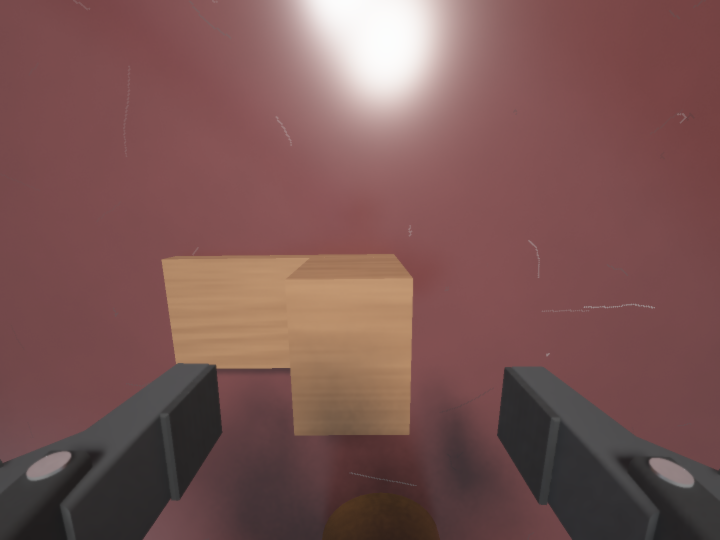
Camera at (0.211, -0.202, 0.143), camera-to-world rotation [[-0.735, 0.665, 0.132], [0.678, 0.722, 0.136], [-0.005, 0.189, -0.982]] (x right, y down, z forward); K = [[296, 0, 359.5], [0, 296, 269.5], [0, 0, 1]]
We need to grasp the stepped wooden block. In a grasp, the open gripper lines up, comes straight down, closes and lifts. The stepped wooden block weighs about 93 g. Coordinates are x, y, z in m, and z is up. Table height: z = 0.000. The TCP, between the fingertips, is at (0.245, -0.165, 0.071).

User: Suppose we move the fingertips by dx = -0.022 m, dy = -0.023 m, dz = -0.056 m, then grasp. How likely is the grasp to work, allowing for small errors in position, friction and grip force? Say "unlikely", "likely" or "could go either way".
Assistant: likely

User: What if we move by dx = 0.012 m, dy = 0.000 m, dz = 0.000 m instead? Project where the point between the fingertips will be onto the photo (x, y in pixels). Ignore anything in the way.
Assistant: (328, 425)

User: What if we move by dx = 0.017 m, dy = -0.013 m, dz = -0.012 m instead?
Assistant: (292, 383)

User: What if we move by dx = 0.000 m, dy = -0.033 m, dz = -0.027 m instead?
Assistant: (295, 289)

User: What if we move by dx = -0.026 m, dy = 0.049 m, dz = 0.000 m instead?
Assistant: (544, 459)

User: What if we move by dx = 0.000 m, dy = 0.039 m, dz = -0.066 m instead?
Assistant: (412, 369)

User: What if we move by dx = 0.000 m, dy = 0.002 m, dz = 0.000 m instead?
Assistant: (364, 405)
